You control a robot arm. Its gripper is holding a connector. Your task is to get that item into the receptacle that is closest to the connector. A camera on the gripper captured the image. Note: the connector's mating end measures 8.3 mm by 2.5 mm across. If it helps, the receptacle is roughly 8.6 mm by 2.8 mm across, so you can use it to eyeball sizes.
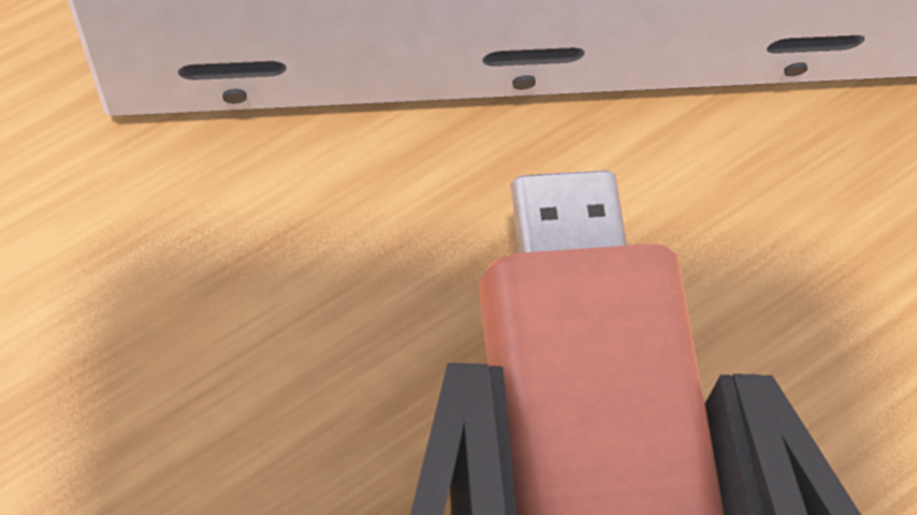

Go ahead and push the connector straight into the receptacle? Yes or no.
No. Move the connector 1 mm left and 2 mm away from the camera. Then slide it straight in.
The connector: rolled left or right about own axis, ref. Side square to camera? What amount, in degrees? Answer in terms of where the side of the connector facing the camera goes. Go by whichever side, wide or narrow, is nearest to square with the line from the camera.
Right, 16°
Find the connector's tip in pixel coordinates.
[562, 177]
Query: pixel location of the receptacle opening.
[533, 57]
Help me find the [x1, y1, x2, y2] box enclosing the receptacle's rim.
[482, 47, 585, 66]
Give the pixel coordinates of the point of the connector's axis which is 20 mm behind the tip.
[601, 435]
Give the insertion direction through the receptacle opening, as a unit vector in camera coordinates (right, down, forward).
[-0.10, -0.95, 0.29]
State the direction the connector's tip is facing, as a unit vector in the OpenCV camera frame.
[-0.10, -0.95, 0.29]
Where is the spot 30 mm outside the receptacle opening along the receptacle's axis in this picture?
[587, 419]
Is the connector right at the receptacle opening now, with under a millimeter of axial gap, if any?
No
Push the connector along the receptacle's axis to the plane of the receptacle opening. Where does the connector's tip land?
[542, 41]
